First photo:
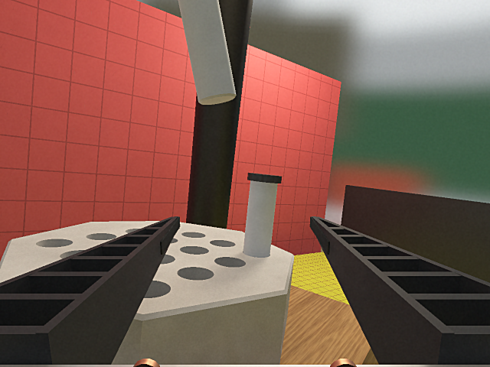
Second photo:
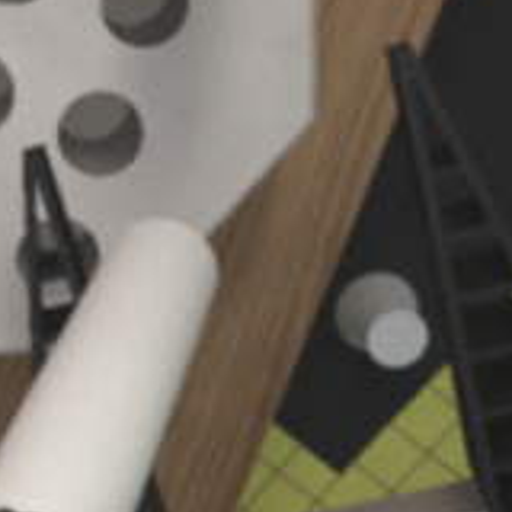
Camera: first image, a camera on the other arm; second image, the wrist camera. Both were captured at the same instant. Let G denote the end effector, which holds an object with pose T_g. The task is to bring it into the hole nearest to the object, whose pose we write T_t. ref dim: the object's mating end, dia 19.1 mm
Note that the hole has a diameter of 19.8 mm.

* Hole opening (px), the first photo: [195, 273]
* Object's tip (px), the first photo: [217, 100]
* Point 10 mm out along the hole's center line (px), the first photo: [197, 255]
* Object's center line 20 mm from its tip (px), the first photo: [209, 59]
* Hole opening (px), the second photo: [100, 134]
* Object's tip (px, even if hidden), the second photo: [162, 269]
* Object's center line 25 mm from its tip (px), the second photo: [133, 331]
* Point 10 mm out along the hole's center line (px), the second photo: [102, 142]
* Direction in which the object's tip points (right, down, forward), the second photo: [0.26, -0.44, 0.86]
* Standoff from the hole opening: 91.3 mm
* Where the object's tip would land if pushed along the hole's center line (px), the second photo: [123, 160]
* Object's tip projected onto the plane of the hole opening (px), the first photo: [200, 278]

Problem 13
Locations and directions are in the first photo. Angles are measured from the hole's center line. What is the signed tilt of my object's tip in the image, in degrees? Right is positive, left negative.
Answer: 17°

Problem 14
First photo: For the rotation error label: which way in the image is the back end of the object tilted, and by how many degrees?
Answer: Left, 17°

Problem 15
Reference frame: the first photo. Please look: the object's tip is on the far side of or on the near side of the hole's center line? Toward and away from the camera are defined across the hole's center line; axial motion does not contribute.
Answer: Near side

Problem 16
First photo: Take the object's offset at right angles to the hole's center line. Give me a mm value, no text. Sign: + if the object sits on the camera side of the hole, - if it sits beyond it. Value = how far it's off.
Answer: 7.7

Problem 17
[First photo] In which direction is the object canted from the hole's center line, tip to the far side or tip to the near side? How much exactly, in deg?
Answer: 0°

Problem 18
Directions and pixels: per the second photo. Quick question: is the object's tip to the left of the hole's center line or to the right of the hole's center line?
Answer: Right
